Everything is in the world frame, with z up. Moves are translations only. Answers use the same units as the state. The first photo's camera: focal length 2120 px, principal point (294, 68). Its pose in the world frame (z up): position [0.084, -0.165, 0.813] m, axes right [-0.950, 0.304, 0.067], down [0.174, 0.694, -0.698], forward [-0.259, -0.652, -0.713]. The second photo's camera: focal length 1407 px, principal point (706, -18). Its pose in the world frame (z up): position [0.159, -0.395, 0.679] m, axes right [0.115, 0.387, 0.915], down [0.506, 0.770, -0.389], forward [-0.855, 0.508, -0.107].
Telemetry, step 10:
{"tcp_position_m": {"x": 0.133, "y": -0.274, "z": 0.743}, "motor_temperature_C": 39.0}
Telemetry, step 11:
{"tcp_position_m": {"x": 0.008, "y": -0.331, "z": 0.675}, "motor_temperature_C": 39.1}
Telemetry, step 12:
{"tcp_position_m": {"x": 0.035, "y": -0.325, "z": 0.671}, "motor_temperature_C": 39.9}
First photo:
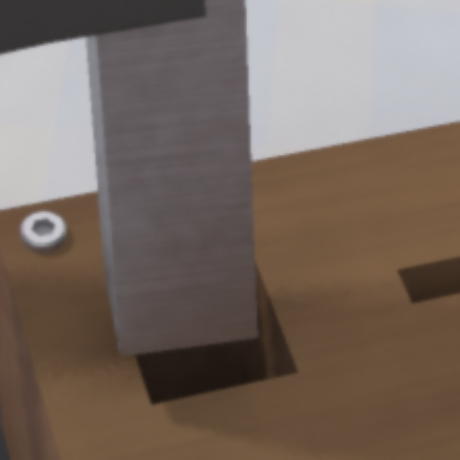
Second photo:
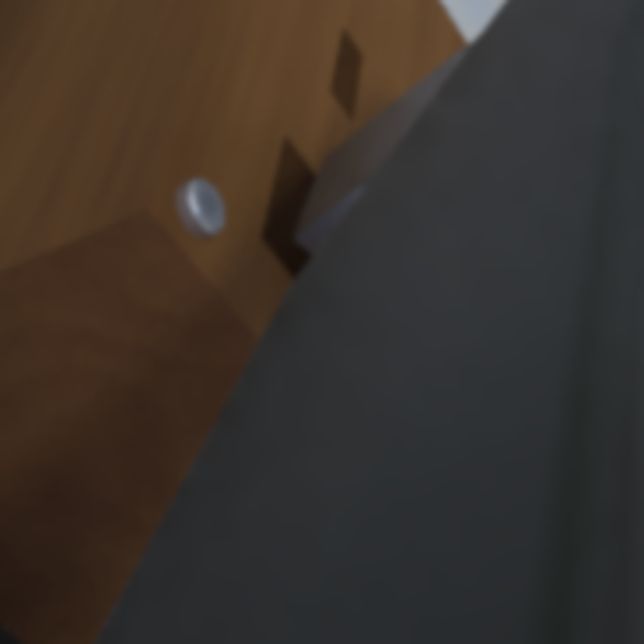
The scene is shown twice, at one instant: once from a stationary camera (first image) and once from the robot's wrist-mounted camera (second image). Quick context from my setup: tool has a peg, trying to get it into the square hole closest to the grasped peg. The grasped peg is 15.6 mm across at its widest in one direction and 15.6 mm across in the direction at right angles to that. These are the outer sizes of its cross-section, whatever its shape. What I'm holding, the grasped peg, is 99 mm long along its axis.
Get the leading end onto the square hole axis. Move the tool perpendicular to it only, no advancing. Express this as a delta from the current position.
{"x": -0.003, "y": 0.000, "z": 0.000}
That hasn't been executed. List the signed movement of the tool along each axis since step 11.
{"x": 0.027, "y": 0.006, "z": -0.004}
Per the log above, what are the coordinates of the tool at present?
{"x": 0.035, "y": -0.325, "z": 0.671}
